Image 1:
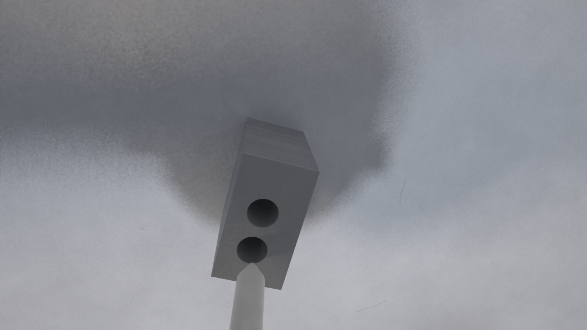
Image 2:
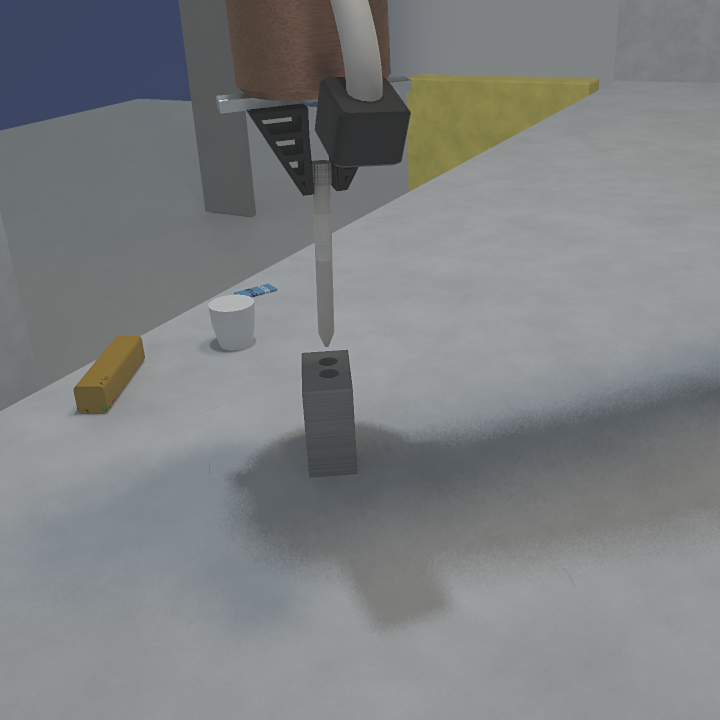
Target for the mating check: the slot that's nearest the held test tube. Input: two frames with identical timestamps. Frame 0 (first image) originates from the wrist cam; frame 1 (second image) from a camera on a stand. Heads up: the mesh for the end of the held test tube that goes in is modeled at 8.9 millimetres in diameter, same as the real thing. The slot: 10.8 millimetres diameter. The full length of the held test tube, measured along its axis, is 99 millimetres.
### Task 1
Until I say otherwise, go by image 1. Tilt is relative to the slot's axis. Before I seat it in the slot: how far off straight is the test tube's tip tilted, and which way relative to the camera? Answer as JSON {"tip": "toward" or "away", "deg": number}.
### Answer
{"tip": "toward", "deg": 2}
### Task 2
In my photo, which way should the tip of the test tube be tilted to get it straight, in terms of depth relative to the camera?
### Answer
Away from the camera
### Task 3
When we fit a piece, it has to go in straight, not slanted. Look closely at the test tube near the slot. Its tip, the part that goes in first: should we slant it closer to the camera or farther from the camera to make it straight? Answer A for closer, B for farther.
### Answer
B
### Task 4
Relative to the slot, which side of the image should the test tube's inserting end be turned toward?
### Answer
Left
